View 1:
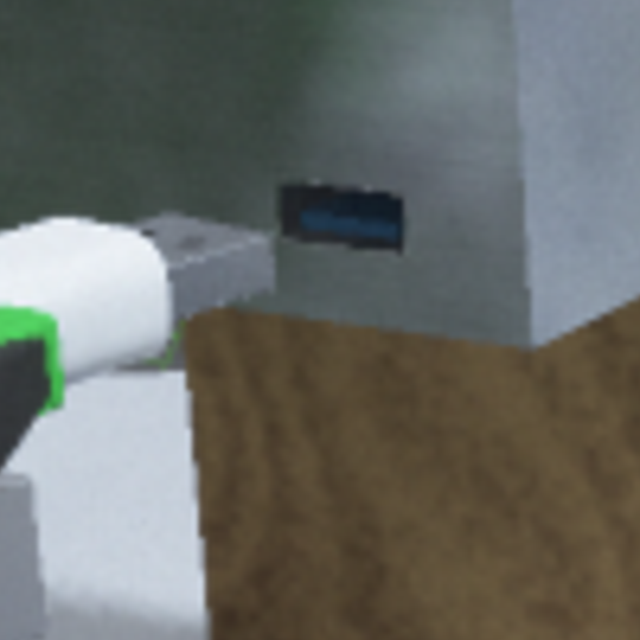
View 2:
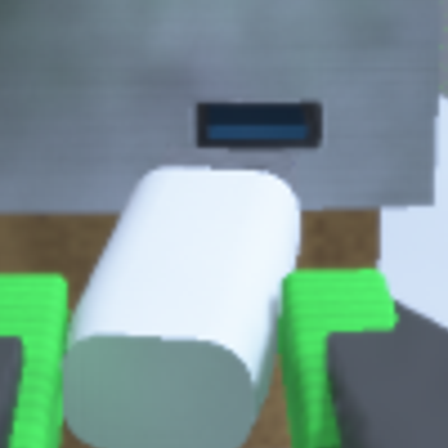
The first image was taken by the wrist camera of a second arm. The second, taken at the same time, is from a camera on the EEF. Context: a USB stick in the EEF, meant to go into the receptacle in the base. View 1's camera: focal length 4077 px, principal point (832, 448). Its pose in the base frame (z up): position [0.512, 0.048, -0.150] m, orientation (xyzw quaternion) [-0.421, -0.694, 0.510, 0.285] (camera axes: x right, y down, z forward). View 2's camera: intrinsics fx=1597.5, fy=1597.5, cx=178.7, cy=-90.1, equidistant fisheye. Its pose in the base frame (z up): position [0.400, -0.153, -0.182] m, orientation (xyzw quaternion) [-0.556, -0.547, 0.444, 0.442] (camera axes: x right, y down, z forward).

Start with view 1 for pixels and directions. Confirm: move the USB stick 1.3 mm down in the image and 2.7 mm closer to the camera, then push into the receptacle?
Not yet. Swing the USB stick's tail end 4° down in the image and 8° closer to the camera, pivoting on its tip. Then make that move, and slide it straight in.
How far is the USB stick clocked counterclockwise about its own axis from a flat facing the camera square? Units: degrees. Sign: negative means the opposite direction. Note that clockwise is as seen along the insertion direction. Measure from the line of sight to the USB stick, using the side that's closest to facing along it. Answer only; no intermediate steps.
-20
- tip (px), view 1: (223, 249)
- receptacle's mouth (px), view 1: (342, 217)
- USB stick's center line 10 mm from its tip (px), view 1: (129, 279)
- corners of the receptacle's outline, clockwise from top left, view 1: (277, 180), (403, 195), (407, 255), (281, 239)
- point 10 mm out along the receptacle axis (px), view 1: (268, 248)
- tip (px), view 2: (232, 171)
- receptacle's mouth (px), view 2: (258, 126)
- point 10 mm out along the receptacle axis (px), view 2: (264, 163)
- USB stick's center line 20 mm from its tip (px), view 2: (201, 262)
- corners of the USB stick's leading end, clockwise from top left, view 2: (167, 145), (297, 150), (297, 196), (167, 190)
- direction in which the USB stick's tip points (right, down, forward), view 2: [0.15, -0.21, 0.97]
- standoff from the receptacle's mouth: 11.9 mm
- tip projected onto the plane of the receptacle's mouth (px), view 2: (227, 126)
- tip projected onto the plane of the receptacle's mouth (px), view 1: (311, 212)
